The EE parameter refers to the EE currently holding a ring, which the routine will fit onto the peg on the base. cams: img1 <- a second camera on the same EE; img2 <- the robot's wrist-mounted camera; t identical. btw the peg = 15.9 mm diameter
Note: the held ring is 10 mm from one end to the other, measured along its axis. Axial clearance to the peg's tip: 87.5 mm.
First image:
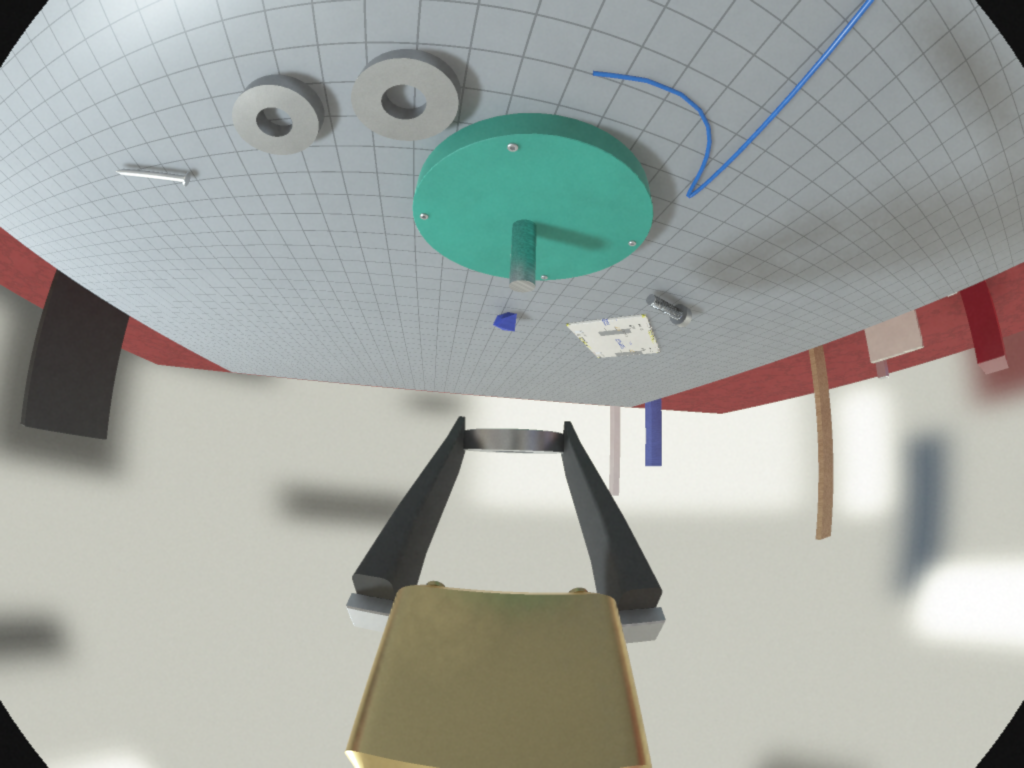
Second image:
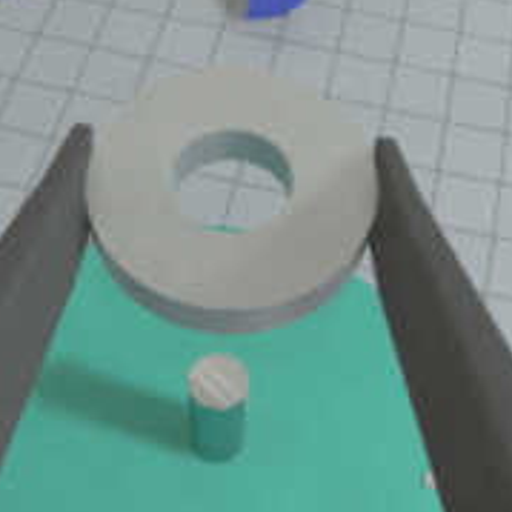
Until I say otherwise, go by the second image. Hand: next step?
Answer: It's lined up and straight, so guide it straight on.
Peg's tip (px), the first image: (522, 286)
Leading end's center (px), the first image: (514, 433)
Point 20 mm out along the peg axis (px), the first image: (520, 316)
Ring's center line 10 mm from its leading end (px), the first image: (513, 451)
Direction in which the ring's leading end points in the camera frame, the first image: [0.03, -0.98, 0.21]
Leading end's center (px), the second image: (231, 208)
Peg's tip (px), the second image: (219, 380)
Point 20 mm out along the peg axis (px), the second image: (220, 349)
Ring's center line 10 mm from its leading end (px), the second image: (231, 179)
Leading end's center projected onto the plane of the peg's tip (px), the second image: (222, 387)
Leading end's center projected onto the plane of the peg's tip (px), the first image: (520, 285)
